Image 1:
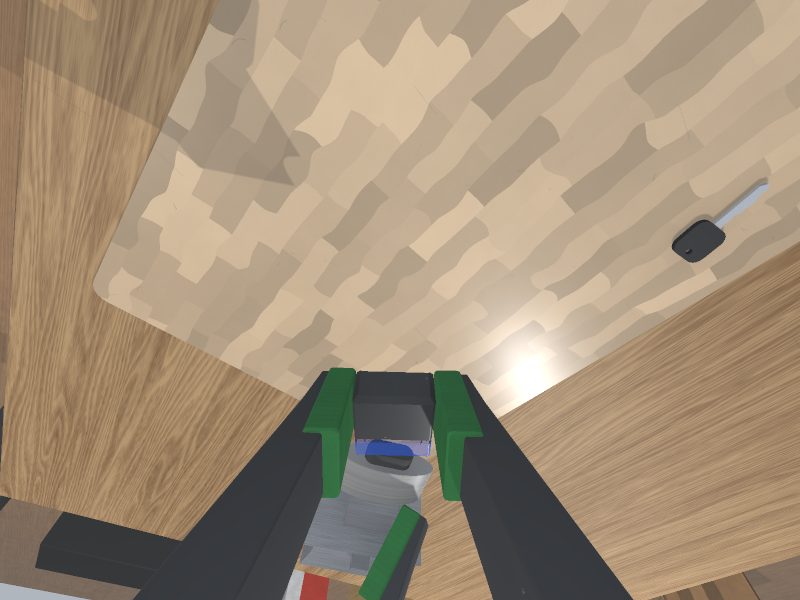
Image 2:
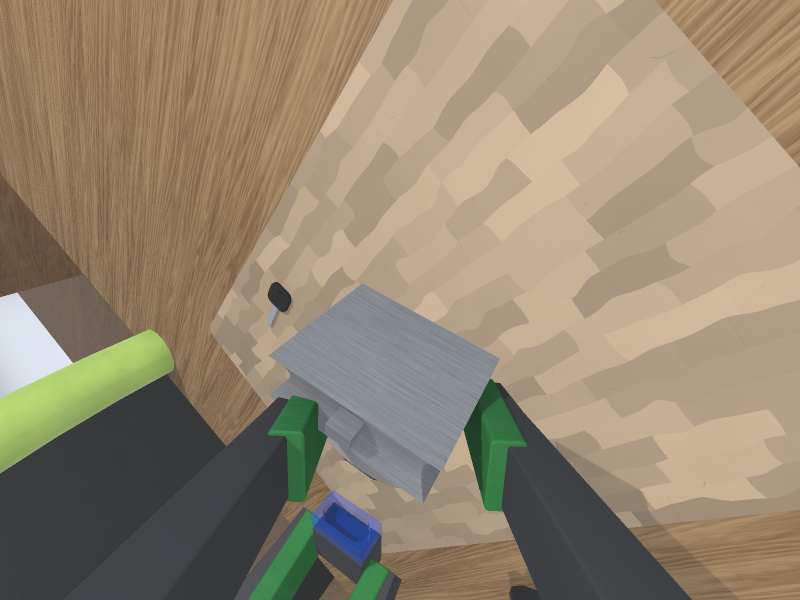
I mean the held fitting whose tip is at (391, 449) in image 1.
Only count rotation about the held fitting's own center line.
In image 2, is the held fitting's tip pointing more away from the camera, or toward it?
Away
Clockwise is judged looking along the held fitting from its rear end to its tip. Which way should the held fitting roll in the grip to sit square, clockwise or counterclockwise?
Counterclockwise
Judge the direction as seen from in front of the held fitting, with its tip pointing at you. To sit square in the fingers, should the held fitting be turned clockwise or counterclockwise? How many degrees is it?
29 degrees clockwise
